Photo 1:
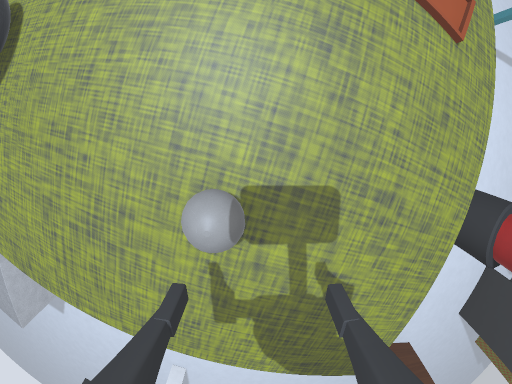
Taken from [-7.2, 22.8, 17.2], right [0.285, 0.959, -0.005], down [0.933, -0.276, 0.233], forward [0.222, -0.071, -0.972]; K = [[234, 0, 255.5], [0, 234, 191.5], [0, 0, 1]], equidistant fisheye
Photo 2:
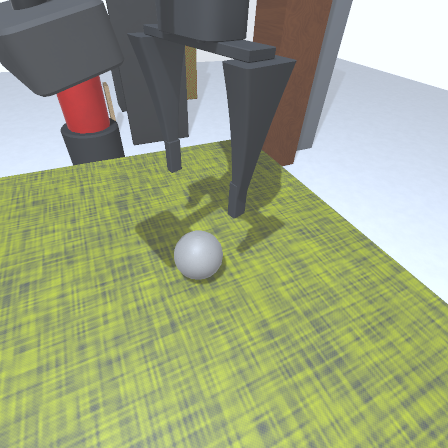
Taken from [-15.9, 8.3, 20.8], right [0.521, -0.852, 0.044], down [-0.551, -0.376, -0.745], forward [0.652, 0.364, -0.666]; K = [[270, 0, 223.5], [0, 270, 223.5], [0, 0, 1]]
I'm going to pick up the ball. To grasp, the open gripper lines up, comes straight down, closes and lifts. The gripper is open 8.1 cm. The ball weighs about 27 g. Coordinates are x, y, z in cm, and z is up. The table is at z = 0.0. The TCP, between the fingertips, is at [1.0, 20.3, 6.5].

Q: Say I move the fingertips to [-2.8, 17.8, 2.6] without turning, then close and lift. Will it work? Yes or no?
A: Yes

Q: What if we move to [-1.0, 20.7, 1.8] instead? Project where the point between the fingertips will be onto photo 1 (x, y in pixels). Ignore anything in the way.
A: [254, 230]

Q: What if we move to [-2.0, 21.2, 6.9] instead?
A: [255, 250]

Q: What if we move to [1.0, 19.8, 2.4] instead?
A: [249, 261]

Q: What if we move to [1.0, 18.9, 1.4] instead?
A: [239, 257]
